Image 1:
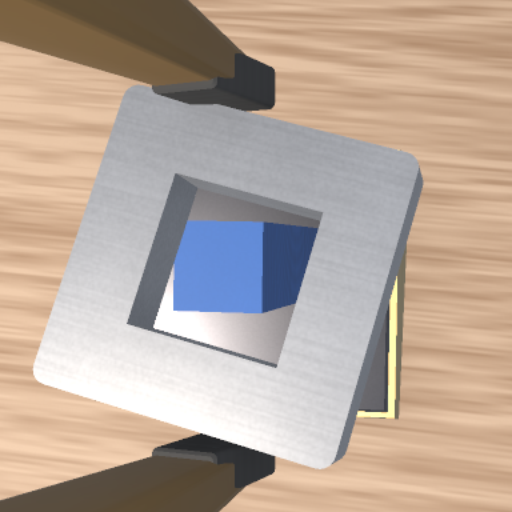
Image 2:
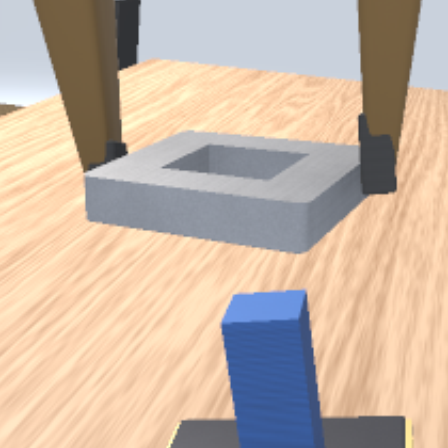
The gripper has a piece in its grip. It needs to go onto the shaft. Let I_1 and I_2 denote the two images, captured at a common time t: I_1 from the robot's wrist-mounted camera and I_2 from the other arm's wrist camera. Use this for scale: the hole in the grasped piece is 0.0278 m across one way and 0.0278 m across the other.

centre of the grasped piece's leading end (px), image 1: (244, 276)
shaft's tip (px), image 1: (217, 266)
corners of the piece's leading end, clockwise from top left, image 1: (153, 102), (426, 172), (342, 465), (62, 379)
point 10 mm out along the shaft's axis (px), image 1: (202, 267)
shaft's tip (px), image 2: (264, 305)
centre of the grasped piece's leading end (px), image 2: (235, 204)
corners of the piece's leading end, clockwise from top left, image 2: (81, 220), (185, 168), (376, 189), (304, 255)
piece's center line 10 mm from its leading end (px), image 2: (236, 165)
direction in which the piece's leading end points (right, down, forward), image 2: [0.03, 0.92, 0.39]
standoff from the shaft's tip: 35.0 mm
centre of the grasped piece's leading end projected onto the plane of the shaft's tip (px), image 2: (253, 331)
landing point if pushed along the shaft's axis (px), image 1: (290, 270)

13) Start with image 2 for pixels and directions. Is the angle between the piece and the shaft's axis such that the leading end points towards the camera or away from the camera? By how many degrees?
away, 2 degrees

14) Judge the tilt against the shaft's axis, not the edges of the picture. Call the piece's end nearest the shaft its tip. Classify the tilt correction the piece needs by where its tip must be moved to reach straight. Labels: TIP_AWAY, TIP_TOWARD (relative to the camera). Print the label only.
TIP_TOWARD

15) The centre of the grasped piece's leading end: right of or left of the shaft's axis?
left

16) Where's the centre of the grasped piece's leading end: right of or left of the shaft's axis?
left

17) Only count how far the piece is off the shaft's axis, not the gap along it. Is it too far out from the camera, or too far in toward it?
Too far in toward the camera, 16.8 mm.

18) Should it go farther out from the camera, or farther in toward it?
Farther out from the camera, 16.8 mm.

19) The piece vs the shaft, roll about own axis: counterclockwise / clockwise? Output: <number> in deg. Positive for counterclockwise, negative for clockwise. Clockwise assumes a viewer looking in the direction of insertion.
-14

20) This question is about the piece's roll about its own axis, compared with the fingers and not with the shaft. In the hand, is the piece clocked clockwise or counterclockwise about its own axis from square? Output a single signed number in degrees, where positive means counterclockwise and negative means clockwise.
-15

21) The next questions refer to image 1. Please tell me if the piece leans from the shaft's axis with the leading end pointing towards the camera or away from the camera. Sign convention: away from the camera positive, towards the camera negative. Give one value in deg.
1

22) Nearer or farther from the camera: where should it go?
farther

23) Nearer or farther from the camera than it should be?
nearer
